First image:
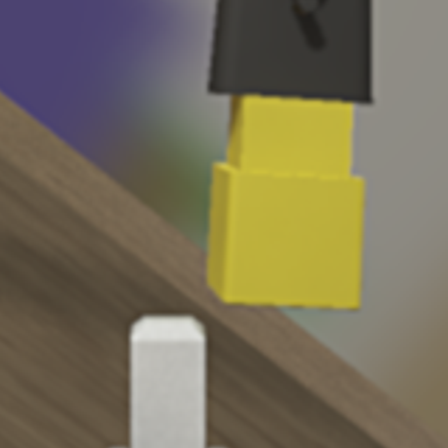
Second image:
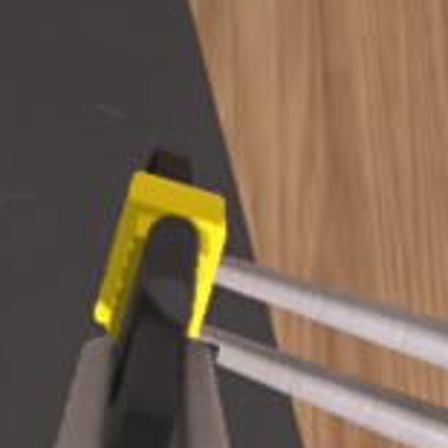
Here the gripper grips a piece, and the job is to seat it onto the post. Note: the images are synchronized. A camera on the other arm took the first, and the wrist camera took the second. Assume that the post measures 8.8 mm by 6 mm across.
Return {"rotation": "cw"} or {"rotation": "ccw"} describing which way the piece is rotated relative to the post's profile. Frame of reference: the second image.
{"rotation": "ccw"}

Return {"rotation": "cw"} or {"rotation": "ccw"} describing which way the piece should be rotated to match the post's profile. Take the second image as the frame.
{"rotation": "cw"}

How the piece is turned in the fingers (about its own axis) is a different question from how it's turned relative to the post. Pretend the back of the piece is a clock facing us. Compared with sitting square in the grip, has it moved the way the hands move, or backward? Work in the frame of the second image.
It has moved the way the hands move, 14°.

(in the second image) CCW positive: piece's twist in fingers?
-14°

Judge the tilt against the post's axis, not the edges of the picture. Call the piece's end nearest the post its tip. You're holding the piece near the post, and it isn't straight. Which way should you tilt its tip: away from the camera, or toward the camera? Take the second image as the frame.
toward

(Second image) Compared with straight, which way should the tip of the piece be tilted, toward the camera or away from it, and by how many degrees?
Toward the camera, 5°

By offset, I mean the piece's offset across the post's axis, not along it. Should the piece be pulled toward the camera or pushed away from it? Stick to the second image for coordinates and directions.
pushed

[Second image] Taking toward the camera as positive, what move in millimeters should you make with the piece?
-15.8 mm

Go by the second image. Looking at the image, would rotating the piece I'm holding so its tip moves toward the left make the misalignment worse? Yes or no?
No
